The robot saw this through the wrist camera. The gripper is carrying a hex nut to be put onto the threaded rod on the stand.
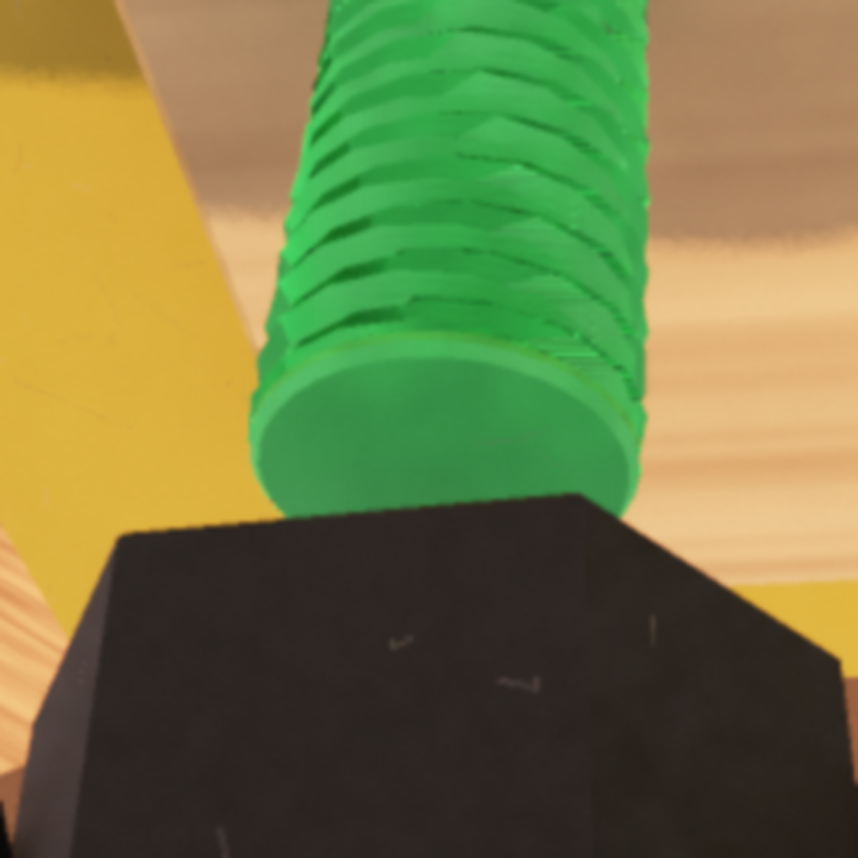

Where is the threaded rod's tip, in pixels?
(443, 475)
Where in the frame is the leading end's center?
(428, 684)
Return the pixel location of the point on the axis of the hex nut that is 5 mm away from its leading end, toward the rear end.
(424, 822)
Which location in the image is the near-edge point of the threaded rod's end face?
(455, 358)
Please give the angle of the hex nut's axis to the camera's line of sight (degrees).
65.3°
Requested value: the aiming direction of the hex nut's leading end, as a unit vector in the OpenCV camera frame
[-0.01, -0.75, 0.66]
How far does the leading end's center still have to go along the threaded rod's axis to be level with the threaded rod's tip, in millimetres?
8.5 mm
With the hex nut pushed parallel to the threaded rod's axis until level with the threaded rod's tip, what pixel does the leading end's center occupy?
(447, 487)
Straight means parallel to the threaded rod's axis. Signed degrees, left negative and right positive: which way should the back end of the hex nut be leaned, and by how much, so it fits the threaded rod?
-3.6°
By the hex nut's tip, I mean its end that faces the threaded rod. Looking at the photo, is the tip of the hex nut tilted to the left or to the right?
To the left.
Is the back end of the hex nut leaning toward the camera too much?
No
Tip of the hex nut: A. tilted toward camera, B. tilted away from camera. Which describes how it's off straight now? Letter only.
A
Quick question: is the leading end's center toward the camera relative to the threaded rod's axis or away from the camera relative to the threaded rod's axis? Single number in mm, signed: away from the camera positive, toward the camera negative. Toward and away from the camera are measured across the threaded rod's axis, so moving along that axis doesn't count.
0.8
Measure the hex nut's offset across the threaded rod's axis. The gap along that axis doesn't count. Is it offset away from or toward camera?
Away
